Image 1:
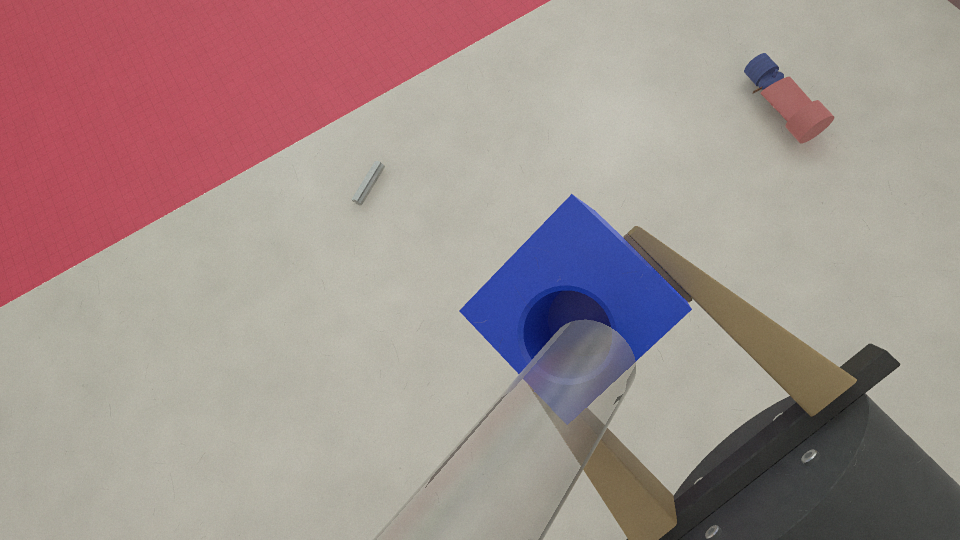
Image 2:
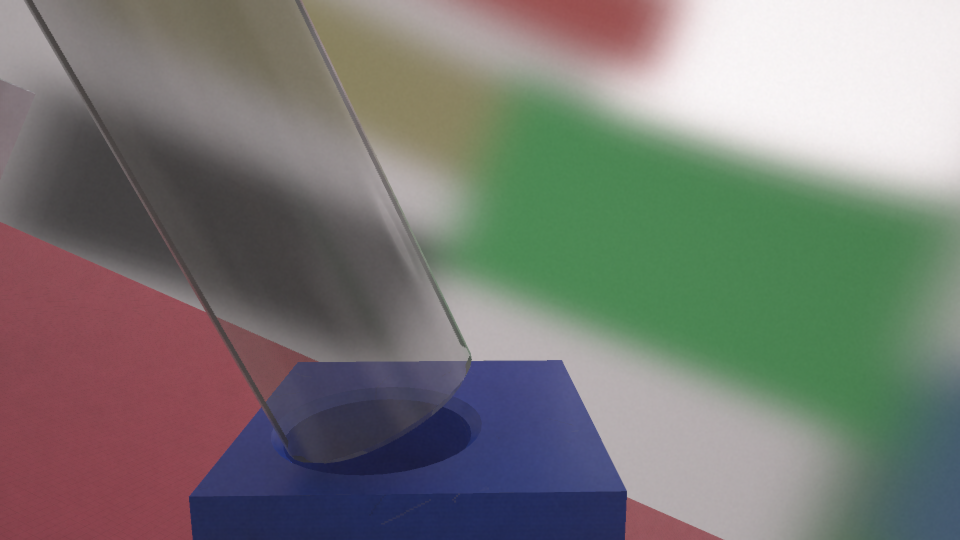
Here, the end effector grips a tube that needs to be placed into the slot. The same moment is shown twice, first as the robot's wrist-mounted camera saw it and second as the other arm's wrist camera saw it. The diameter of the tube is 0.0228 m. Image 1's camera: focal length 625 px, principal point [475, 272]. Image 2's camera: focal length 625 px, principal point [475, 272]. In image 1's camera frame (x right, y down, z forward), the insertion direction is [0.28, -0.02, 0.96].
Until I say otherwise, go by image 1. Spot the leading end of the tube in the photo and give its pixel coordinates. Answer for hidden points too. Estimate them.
[593, 358]
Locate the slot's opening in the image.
[566, 335]
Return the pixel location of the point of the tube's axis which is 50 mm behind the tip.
[505, 480]
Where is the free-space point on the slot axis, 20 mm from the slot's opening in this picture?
[554, 345]
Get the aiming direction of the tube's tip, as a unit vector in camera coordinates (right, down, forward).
[0.49, -0.36, 0.80]
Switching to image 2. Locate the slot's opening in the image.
[378, 424]
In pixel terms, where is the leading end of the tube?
[384, 404]
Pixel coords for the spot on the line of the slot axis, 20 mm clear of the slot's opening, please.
[374, 273]
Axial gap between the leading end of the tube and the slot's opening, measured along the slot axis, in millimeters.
6 mm
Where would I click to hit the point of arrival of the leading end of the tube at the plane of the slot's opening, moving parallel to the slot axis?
[385, 456]
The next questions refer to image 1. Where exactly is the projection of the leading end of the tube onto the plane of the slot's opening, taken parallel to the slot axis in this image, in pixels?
[595, 354]
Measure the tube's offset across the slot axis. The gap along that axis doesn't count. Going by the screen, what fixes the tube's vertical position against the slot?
Bring it higher
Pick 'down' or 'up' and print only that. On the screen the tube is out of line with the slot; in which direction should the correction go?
up
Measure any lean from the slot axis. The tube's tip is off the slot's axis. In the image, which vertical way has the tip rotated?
Up
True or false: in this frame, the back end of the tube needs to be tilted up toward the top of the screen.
True
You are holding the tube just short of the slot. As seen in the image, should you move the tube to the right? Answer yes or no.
No
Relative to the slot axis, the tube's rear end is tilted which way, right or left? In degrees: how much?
left, 14 degrees
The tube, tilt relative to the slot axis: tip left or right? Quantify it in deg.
right, 14 degrees
